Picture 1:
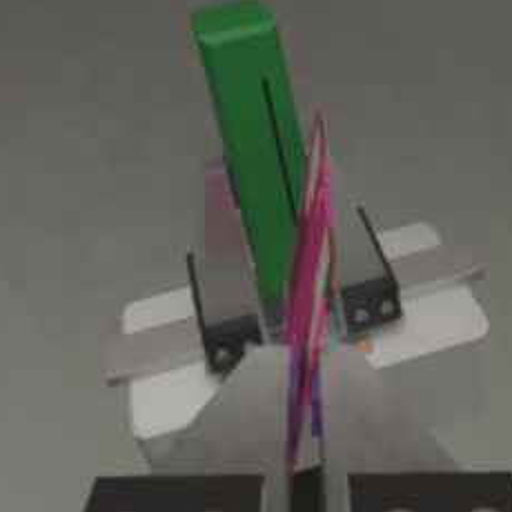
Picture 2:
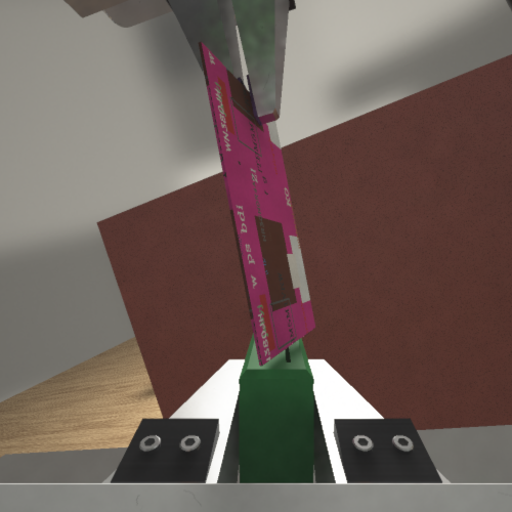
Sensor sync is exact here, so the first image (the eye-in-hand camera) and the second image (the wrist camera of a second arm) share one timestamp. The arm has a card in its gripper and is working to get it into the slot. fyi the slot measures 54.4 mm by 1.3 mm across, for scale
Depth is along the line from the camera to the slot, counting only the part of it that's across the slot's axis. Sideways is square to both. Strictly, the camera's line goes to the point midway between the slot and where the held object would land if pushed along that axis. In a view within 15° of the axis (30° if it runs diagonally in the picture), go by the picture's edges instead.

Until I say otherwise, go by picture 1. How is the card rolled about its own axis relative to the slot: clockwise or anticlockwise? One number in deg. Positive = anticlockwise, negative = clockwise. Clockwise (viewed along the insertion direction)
-20.8

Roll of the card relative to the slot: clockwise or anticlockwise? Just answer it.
clockwise

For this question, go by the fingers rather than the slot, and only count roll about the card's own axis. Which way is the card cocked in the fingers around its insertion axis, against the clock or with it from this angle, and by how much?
With the clock, 9.8°

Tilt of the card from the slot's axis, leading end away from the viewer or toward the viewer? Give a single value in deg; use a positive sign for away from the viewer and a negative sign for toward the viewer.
6.7

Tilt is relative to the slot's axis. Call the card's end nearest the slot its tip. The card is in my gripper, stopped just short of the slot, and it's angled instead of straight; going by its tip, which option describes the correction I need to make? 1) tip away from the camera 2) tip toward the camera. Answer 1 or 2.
2

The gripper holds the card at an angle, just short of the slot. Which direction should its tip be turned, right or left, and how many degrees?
Left, 9.7 degrees

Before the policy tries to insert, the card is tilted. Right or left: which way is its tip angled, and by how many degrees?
Right, 9.7 degrees

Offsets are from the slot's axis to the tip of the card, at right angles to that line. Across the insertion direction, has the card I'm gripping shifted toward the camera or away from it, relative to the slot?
It has shifted away from the camera.

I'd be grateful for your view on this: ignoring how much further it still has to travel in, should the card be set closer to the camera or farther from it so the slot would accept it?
closer
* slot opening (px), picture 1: (285, 176)
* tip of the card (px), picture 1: (301, 205)
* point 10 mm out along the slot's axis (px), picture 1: (293, 192)
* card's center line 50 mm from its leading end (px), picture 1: (301, 300)
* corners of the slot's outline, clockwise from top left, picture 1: (261, 82), (267, 80), (307, 262), (302, 263)
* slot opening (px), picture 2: (285, 339)
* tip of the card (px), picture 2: (293, 342)
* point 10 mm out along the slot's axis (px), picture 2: (285, 311)
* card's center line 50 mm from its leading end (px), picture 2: (265, 193)
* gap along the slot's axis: 1.0 mm
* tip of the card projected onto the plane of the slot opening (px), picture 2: (293, 345)
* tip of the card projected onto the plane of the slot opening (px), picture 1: (300, 203)
